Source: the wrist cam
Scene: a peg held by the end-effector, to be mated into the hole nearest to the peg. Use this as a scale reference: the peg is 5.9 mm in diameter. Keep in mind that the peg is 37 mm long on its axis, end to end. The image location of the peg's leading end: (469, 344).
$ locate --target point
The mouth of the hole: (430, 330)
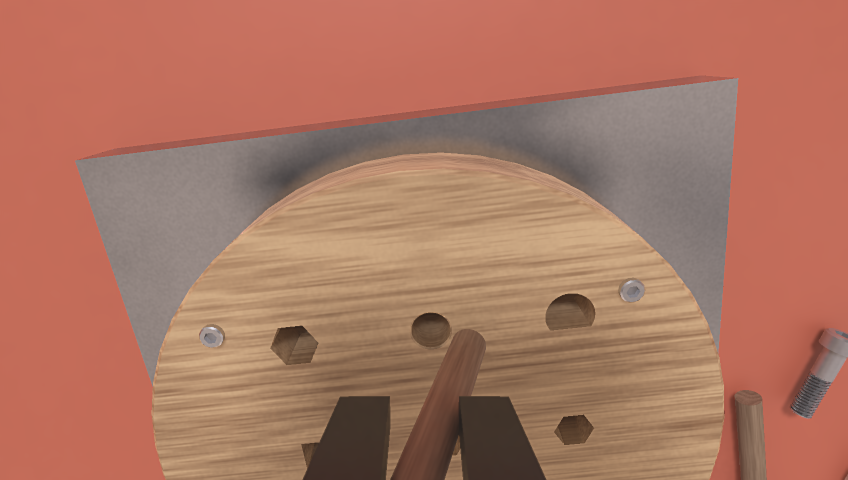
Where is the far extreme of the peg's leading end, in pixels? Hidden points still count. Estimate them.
(470, 359)
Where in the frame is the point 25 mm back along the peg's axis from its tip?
(431, 444)
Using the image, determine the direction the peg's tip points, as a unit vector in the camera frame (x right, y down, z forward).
[0.27, -0.33, 0.90]
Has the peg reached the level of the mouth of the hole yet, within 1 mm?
no
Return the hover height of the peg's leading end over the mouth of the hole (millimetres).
5.2 mm
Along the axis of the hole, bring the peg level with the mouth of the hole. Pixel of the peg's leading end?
(466, 329)
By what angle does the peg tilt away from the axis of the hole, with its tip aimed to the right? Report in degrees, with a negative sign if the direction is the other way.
16
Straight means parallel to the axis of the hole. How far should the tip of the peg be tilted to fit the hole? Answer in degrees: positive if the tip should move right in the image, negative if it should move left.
-16°
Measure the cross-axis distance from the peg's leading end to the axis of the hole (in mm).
6.5 mm
